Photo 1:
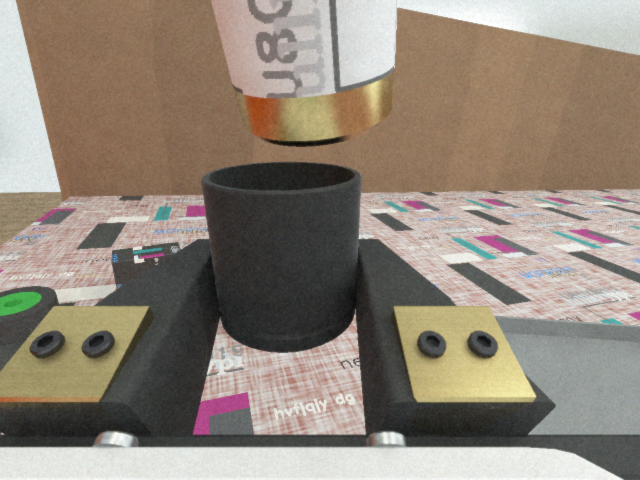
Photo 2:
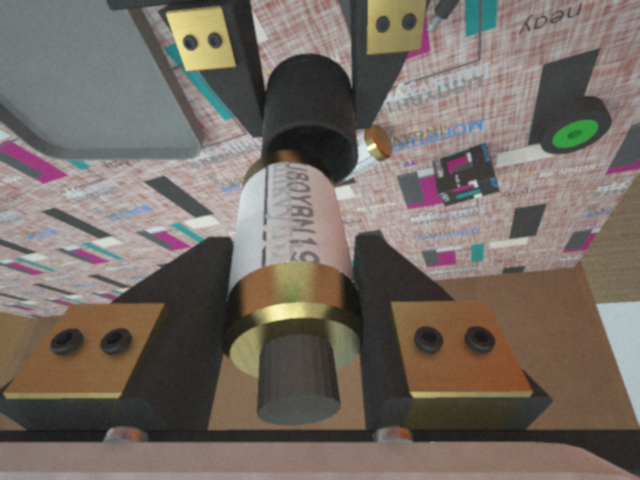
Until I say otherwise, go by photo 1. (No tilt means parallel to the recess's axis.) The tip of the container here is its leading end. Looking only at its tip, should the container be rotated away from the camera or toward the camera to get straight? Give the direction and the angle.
Toward the camera, 17°

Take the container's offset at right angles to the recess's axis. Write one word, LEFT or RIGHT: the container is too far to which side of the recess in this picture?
RIGHT

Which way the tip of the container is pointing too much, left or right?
It points too much to the right.
